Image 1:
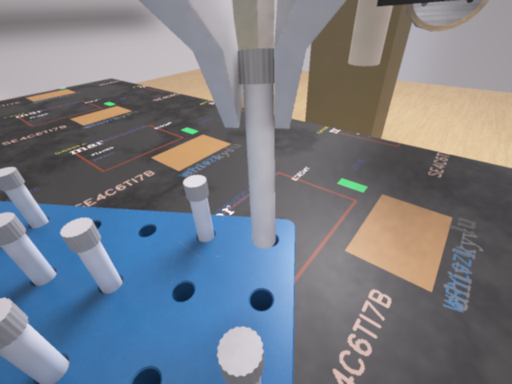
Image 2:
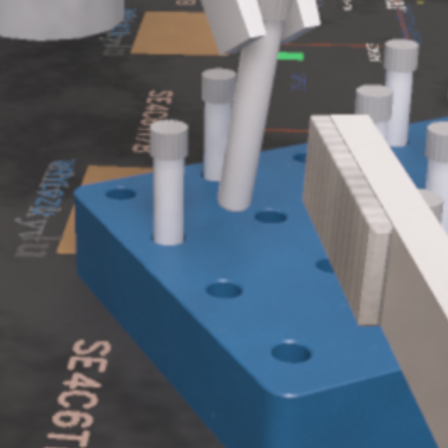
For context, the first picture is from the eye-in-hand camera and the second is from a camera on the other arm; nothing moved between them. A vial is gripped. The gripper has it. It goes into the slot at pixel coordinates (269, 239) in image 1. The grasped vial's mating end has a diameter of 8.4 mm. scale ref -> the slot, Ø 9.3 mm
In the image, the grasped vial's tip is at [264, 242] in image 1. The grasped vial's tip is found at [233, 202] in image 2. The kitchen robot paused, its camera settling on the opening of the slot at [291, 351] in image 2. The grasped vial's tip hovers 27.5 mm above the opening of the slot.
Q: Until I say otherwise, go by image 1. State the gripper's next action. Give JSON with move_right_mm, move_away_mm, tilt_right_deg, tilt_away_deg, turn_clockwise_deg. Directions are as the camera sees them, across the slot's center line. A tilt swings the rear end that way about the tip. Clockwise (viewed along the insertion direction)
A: {"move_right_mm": 2.1, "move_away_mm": 27.8, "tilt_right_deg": 1, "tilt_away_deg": -11, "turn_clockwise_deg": 0}
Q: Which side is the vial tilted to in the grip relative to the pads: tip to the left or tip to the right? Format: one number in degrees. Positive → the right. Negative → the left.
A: 2
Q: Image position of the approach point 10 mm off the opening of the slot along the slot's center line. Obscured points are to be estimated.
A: [268, 225]
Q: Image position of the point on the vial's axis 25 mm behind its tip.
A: [261, 177]
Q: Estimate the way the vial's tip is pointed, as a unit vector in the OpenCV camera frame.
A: [0.04, 0.91, 0.42]
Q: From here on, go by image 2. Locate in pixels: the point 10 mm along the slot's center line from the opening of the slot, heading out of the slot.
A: [293, 314]
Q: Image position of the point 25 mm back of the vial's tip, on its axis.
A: [248, 116]
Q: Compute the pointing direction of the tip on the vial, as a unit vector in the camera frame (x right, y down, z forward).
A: [-0.06, 0.85, 0.53]
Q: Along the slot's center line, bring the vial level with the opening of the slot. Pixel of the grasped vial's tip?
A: [230, 298]
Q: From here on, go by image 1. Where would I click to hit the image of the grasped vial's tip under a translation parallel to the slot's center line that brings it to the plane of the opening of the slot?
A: [265, 287]
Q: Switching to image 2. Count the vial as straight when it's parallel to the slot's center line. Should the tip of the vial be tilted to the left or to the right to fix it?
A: The tip should be tilted to the right.
